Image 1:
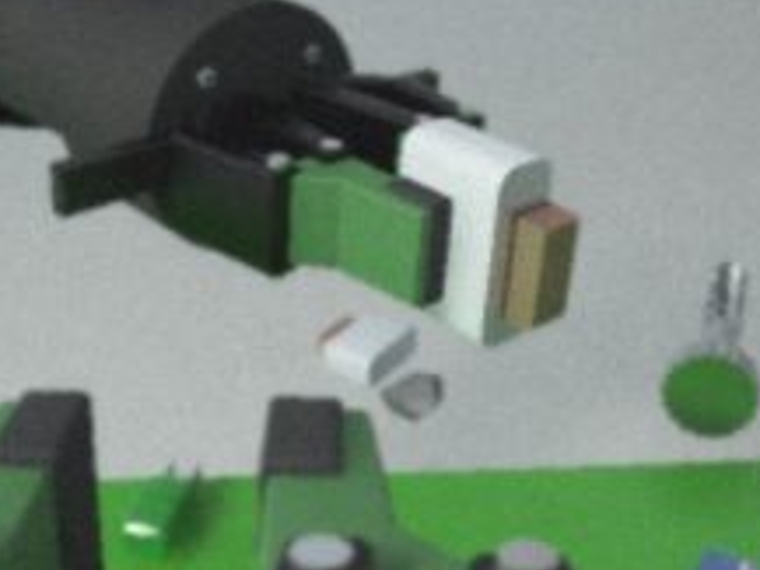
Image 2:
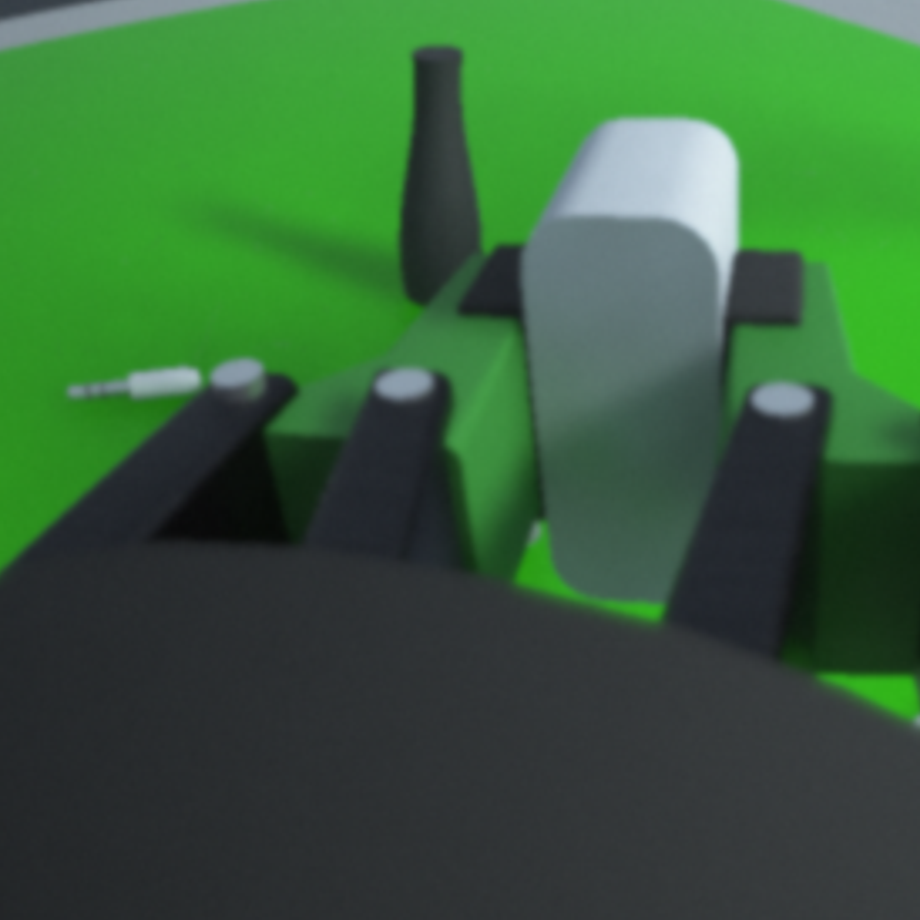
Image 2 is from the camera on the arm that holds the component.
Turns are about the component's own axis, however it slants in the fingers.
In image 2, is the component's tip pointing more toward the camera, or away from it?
away
